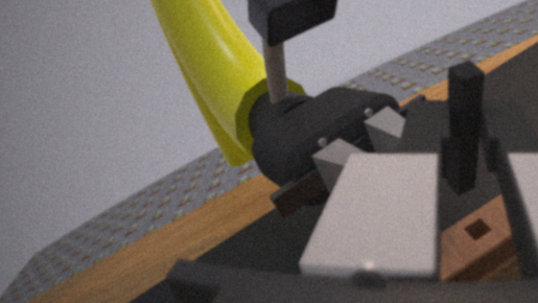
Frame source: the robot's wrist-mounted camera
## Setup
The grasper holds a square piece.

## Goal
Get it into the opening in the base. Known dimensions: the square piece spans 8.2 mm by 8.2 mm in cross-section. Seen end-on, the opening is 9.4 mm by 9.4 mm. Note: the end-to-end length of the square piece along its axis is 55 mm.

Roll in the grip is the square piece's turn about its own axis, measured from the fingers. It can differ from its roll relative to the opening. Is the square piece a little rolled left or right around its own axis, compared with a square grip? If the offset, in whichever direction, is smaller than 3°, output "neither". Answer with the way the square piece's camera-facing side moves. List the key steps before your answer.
Across its tip, its midline runs from [452, 189] to [469, 181]
Square in the fingers, that would run from [450, 185] to [471, 185]
So it's rolled about 31° right
So: Right
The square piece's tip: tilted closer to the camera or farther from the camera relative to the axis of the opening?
Farther
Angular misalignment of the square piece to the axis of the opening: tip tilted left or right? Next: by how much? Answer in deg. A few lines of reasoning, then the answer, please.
Tip at [461, 185]
50 mm back along its center line: [465, 82]
If it were straight, that would be at [431, 78]
The difference has a component of 32.0 px right
At about 3.11 px/mm, that's 32.0 / 3.11 = 10.3 mm
Its rear end leans asin(10.3 / 50) = 12° that way, so its tip points left
So: Left, 12°
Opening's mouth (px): [477, 229]
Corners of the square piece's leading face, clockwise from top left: [446, 182], [463, 174], [475, 187], [457, 196]
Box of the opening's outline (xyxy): [463, 217, 492, 241]
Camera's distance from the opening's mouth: 18.4 cm
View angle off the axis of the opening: 39°
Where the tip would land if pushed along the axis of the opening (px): [473, 229]
